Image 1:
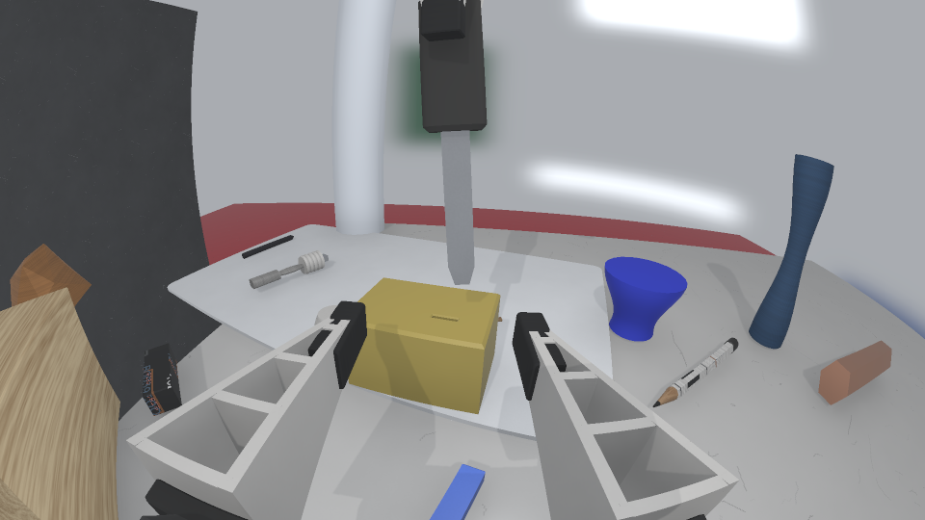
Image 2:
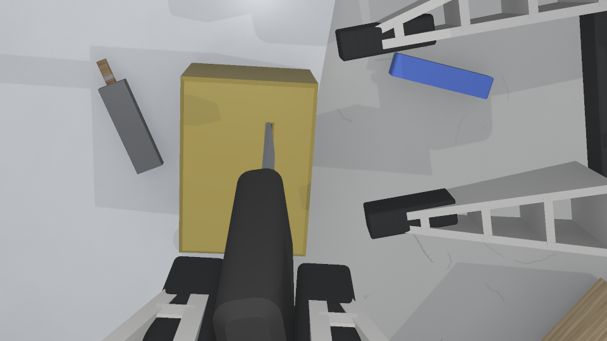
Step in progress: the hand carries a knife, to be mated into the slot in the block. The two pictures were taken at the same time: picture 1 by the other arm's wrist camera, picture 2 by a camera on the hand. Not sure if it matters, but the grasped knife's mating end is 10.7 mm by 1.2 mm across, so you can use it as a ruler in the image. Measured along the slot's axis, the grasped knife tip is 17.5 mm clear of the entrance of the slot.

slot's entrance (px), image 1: (444, 317)
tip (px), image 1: (462, 284)
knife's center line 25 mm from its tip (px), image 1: (459, 225)
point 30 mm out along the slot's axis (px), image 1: (445, 254)
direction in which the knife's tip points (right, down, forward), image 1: [0.04, 0.95, 0.31]
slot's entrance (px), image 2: (268, 139)
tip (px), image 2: (270, 131)
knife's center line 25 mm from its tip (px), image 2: (269, 157)
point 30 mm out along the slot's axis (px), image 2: (270, 163)
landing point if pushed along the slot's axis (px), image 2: (269, 119)
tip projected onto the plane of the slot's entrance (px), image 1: (460, 320)
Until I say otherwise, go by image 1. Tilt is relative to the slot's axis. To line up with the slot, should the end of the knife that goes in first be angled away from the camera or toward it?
away
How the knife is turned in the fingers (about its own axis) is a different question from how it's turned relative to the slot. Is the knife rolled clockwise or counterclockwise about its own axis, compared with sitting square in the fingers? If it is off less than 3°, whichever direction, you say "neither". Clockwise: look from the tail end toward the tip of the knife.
counterclockwise
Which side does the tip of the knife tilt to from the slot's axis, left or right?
right
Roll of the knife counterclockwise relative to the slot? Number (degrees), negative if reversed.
12
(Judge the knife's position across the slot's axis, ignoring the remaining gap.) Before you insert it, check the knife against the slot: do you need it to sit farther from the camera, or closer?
Farther
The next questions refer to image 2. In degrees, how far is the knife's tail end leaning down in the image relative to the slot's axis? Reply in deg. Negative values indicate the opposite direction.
5
